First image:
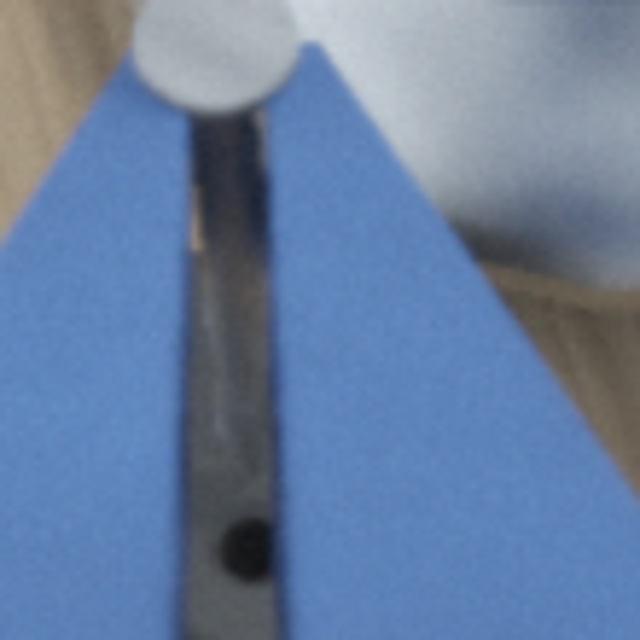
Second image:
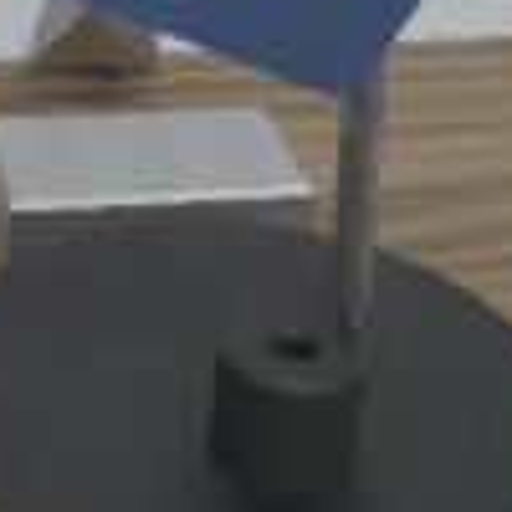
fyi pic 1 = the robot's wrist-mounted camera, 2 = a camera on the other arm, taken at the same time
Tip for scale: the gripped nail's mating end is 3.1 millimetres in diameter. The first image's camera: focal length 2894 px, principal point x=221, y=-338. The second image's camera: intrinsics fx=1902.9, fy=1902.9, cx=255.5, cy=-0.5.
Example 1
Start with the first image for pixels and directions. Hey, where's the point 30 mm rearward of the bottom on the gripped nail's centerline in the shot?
x=226, y=155
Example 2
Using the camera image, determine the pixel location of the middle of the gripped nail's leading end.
x=253, y=470
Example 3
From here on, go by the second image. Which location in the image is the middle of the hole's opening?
x=294, y=344
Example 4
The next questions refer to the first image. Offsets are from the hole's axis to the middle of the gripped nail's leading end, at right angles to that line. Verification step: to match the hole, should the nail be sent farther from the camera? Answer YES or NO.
NO
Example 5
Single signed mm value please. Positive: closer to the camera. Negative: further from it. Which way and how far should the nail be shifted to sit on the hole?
3.9
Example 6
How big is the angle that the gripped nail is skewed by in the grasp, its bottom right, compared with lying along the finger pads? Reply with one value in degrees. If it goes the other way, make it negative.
2
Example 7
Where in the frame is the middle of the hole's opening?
x=252, y=543
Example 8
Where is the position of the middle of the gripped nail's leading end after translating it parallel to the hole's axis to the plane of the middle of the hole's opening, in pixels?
x=253, y=472
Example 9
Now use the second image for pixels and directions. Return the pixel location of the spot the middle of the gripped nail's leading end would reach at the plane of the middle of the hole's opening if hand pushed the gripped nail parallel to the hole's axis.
x=345, y=347
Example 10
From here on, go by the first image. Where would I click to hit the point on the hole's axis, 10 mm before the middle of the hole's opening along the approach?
x=253, y=444
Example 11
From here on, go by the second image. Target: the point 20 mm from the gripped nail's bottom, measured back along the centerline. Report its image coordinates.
x=362, y=103
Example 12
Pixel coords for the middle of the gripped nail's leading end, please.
x=346, y=345
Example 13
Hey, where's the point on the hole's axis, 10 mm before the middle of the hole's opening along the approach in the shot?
x=306, y=228
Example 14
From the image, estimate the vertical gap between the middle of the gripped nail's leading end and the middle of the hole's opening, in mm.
0.2 mm
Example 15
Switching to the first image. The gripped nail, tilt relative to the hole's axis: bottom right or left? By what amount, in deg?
Right, 2°
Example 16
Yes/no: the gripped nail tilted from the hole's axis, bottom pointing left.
No
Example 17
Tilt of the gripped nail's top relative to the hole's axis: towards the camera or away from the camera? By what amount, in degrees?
Towards, 2°
